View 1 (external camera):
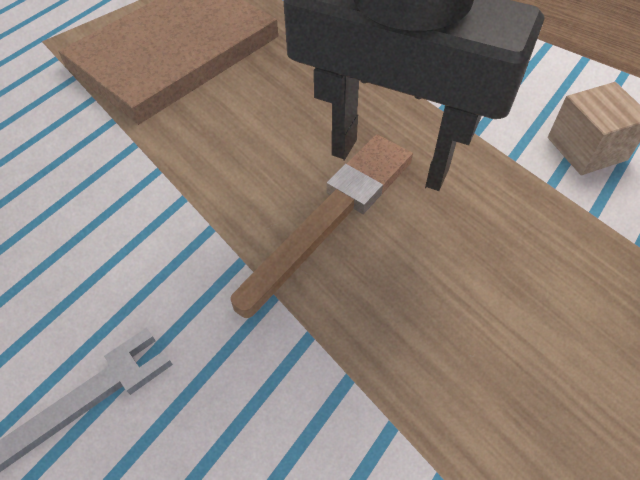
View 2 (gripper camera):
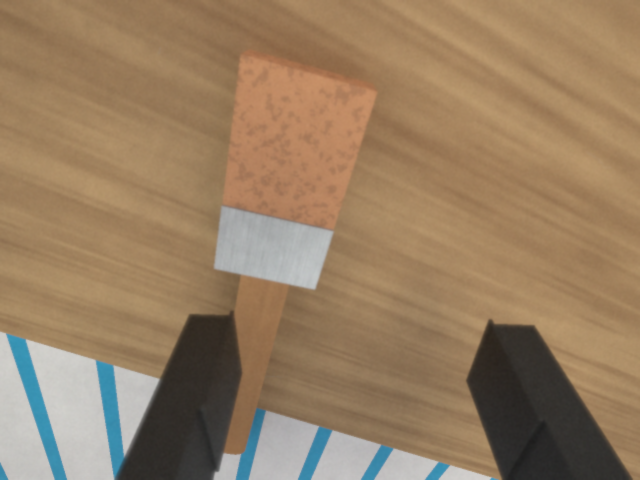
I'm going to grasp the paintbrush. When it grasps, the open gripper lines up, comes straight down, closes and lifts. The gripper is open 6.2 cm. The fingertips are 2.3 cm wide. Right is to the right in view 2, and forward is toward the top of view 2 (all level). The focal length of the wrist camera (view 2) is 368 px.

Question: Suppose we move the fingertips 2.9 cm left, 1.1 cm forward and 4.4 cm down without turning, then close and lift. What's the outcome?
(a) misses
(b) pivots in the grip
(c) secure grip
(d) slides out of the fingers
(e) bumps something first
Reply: c

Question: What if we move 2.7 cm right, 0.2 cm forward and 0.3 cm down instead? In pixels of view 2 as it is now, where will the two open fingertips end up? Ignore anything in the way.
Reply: (341, 332) and (578, 340)

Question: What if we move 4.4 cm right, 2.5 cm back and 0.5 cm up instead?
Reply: (400, 419) and (619, 427)

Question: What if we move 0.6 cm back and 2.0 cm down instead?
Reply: (254, 309) and (450, 315)
